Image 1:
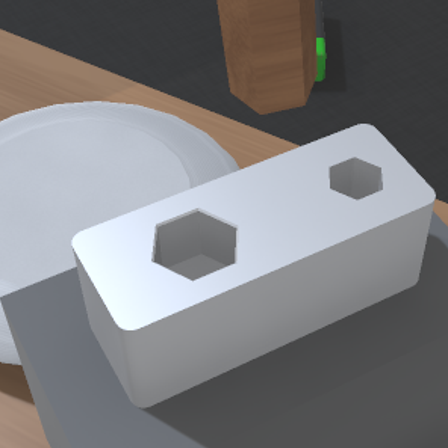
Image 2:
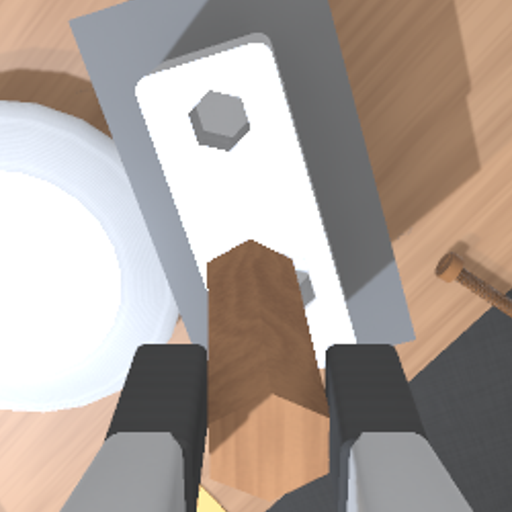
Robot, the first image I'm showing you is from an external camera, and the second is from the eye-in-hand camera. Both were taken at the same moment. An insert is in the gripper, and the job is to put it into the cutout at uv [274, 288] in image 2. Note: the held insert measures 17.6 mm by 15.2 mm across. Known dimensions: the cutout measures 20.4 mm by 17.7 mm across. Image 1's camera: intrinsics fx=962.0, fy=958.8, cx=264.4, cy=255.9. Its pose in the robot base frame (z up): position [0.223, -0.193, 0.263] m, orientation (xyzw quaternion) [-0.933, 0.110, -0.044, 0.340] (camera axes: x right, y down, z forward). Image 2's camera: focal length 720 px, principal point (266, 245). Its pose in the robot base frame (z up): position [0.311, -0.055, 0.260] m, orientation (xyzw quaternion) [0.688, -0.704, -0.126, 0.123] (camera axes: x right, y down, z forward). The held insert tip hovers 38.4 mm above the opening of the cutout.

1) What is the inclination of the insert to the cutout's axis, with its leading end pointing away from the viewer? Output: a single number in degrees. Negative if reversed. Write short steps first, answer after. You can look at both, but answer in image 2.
If it were straight, the insert would be seen about 23° from end-on
It's seen about 29° from end-on
Its rear end leans 29 - 23 = 6° away from the viewer, so its leading end points toward the viewer
So: -6
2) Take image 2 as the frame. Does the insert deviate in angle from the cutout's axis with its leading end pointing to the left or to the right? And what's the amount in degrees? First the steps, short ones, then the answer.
Leading end at (250, 282)
30 mm back along its center line: (262, 383)
If it were straight, that would be at (245, 366)
The difference has a component of 16.3 px to the right
At about 7.04 px/mm, that's 16.3 / 7.04 = 2.3 mm
Its rear end leans asin(2.3 / 30) = 4° that way, so its leading end points to the left
So: 4° left
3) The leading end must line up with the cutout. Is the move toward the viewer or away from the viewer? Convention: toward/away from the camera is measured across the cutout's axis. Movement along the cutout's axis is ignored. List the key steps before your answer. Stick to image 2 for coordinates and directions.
Image 2: leading end at (250, 282), cutout at (274, 288)
Image 1: leading end at (274, 82), cutout at (195, 243)
Let g be the gap along the axis, d the offset away from image 2's camera, and s the offset to the right in image 2
s ≈ -5.0 mm
In image 2 it looks -1.3 mm out along the axis: 0.4 g + 0.91 d + 0.03 s = -1.3
In image 1 it looks 30.4 mm out along the axis: 0.66 g - 0.08 d - 0.75 s = 30.4
Solving: g = 38.2 mm, d = -18.1 mm
So: Away
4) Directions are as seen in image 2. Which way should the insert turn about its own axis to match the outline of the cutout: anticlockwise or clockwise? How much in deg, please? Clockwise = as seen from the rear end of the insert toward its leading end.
17° anticlockwise
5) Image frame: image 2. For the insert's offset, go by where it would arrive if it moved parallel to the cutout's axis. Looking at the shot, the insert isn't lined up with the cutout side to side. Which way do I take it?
Right
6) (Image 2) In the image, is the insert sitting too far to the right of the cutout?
No
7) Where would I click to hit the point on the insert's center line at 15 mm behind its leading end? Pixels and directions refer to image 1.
(268, 24)
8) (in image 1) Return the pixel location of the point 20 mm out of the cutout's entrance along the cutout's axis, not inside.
(191, 179)
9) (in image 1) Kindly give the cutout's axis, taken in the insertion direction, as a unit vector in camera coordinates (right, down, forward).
[-0.01, 0.64, 0.77]
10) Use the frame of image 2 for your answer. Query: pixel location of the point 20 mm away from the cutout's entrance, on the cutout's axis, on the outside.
(275, 326)
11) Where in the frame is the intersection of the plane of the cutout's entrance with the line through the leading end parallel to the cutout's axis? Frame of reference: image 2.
(253, 216)
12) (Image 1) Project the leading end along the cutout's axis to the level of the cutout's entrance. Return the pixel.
(271, 214)
